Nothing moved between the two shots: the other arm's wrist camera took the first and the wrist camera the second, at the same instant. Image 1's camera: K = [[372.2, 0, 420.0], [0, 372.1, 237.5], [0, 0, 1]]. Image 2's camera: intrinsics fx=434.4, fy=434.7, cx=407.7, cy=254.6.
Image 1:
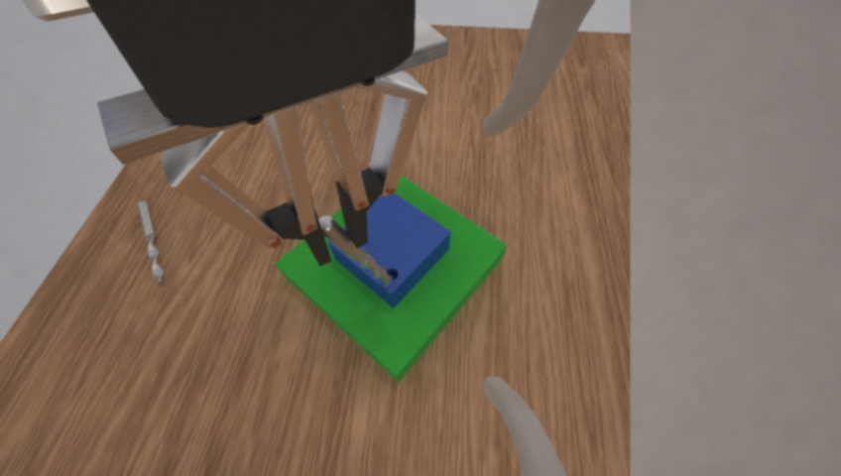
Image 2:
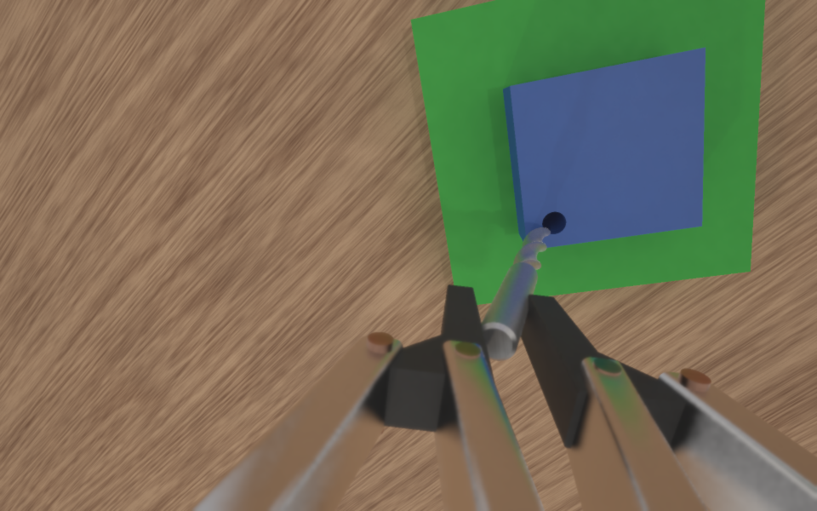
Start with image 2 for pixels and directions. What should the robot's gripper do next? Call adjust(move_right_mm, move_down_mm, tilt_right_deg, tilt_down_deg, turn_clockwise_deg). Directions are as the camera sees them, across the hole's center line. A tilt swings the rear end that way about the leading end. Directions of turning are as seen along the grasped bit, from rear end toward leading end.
adjust(5.7, -4.2, 15, 1, 0)
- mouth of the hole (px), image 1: x=391, y=274
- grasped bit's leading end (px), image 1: x=388, y=282
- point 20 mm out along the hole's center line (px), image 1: x=389, y=261
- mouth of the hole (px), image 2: x=554, y=223
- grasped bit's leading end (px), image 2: x=539, y=233
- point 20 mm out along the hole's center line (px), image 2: x=565, y=236
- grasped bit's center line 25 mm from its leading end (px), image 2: x=533, y=249
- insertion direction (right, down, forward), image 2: [0.11, -0.32, 0.94]
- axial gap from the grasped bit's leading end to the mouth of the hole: 1.3 mm
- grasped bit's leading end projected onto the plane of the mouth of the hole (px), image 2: x=539, y=232
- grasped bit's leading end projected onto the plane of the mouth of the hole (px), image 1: x=388, y=282
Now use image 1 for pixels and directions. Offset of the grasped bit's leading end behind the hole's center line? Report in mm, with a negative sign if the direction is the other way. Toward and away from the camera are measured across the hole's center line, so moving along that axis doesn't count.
-6.3
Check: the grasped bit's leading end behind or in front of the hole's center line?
in front
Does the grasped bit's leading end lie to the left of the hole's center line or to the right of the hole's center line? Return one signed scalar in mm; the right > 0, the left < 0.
-3.2
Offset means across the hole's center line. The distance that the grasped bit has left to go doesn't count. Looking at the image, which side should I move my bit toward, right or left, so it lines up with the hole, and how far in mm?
Right, 3.2 mm
